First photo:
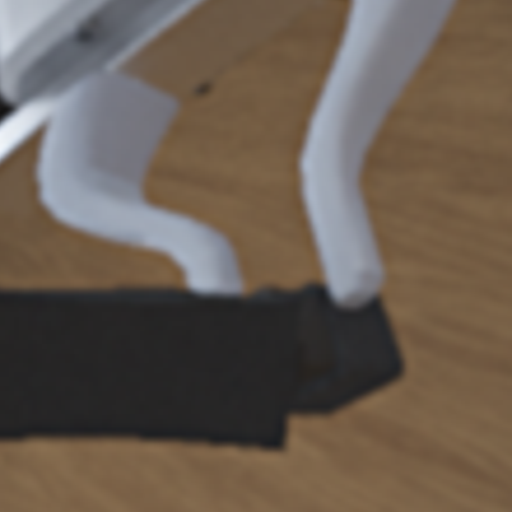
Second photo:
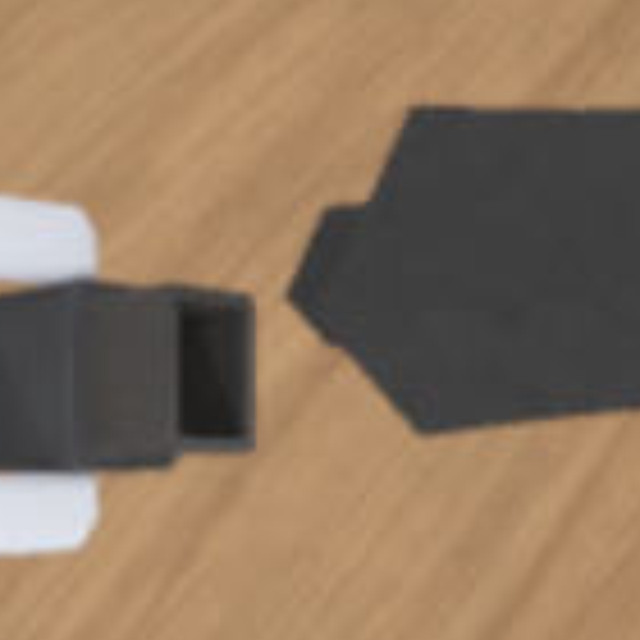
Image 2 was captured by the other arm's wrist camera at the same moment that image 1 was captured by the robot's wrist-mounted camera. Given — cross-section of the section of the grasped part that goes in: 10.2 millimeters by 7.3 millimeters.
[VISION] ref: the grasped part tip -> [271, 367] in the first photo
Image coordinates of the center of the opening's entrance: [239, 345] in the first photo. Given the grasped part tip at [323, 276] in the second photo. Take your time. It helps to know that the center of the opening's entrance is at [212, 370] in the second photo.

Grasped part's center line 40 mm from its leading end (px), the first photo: [19, 359]
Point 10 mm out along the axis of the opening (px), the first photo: [190, 341]
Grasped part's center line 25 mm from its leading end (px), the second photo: [577, 261]
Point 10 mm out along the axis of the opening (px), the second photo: [301, 363]
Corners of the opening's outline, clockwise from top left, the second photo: [177, 299], [244, 308], [245, 438], [178, 437]
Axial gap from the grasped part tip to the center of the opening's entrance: 6.8 mm
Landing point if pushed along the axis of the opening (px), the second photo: [264, 283]
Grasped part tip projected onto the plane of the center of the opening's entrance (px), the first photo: [303, 368]
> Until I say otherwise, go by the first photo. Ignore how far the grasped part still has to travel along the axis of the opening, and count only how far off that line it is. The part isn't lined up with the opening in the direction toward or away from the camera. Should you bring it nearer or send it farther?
Farther
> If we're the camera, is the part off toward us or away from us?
toward us
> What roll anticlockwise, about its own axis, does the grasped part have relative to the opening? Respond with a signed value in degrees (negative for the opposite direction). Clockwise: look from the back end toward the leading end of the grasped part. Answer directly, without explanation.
-31.0
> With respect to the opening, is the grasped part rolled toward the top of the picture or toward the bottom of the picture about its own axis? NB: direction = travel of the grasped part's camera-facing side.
Down
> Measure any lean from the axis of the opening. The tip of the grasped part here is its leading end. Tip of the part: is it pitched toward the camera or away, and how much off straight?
Toward, 2.3°
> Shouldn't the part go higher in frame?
Yes
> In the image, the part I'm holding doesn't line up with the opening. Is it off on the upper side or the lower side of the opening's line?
lower
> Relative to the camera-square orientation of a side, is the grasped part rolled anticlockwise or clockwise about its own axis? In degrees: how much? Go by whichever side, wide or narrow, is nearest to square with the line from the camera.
Clockwise, 5.4°
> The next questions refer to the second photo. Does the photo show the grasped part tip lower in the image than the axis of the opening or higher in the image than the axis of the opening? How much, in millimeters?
Higher, 7.2 mm
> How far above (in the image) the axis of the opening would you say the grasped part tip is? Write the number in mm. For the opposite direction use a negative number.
7.2
